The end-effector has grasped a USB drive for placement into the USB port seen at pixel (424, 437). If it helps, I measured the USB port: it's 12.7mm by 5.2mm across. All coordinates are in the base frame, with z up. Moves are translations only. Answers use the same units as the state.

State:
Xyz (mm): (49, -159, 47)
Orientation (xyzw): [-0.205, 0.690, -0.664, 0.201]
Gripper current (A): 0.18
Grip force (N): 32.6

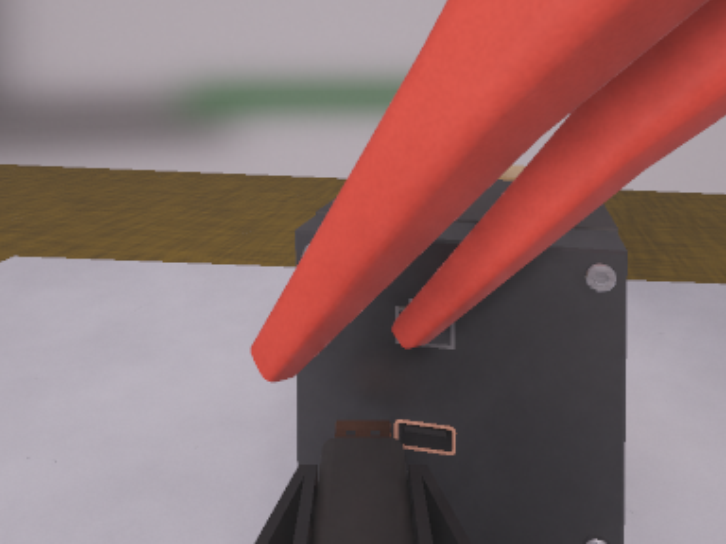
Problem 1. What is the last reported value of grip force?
32.6 N
